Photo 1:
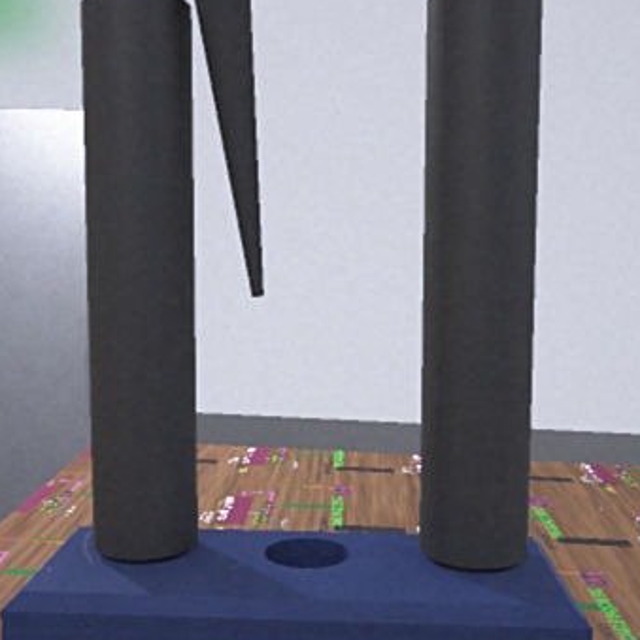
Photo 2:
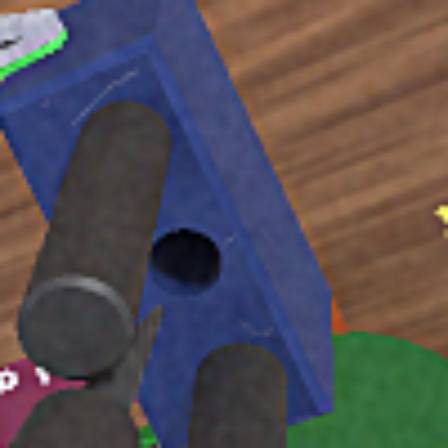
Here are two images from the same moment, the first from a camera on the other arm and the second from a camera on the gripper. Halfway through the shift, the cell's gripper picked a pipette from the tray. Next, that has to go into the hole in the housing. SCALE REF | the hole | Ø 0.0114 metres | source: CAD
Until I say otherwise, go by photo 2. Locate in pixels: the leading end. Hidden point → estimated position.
(158, 311)
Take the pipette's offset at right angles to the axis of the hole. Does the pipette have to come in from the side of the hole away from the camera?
No
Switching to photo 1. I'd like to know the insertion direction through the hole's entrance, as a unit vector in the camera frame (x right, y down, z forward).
[0.00, 0.99, 0.10]
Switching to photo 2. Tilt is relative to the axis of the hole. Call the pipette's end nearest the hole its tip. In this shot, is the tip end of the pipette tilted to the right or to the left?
It's tilted to the right.
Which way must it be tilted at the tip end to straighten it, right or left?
left
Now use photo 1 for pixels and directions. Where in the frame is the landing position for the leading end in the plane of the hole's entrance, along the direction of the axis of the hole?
(259, 548)
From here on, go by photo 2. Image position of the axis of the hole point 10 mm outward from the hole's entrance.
(180, 288)
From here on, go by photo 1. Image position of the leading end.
(257, 296)
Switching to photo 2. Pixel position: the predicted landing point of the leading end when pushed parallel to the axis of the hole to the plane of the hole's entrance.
(174, 224)
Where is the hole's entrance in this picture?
(184, 263)
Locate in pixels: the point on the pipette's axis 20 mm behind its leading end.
(128, 362)
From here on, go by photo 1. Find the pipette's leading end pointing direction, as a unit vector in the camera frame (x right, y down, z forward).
[0.11, 0.98, 0.18]
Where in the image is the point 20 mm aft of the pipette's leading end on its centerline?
(239, 141)
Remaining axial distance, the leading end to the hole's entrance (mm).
34.0 mm
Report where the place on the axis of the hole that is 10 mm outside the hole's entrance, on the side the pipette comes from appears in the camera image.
(307, 478)
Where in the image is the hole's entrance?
(307, 552)
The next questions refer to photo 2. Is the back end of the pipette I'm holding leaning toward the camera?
Yes.
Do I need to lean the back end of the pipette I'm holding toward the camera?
No.
